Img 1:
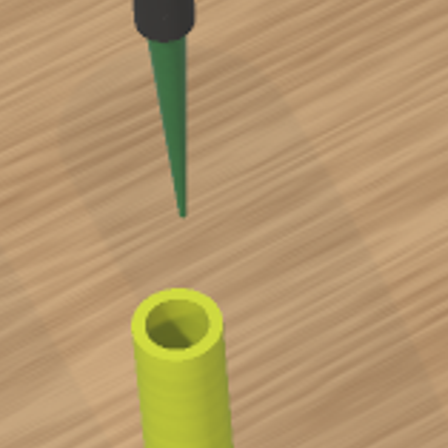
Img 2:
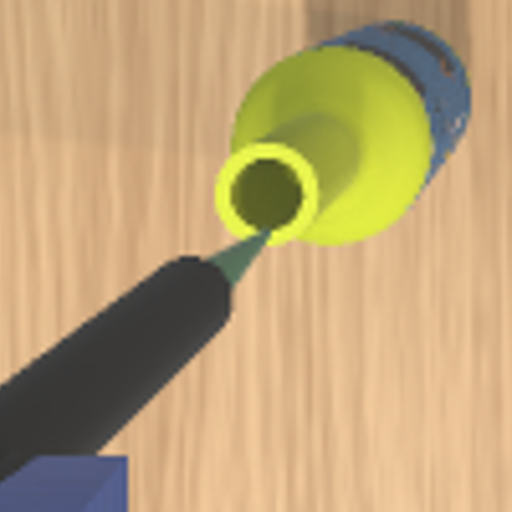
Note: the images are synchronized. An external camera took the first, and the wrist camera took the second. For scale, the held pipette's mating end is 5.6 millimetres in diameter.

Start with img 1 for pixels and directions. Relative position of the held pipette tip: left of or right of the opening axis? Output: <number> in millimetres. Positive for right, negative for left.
2
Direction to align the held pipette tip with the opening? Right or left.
Left
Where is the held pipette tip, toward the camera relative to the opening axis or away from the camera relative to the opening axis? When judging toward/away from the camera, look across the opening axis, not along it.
Toward
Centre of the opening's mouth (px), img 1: (177, 324)
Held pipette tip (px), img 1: (183, 214)
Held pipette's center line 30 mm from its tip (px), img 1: (170, 73)
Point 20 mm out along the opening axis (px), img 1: (168, 237)
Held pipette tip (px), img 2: (267, 233)
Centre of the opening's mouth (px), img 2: (266, 194)
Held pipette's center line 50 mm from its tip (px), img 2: (167, 318)
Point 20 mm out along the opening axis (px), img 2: (237, 217)
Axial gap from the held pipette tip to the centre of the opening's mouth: 31 mm
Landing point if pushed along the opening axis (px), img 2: (309, 196)
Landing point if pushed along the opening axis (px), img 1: (195, 349)
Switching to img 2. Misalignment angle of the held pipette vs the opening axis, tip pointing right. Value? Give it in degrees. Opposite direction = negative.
0
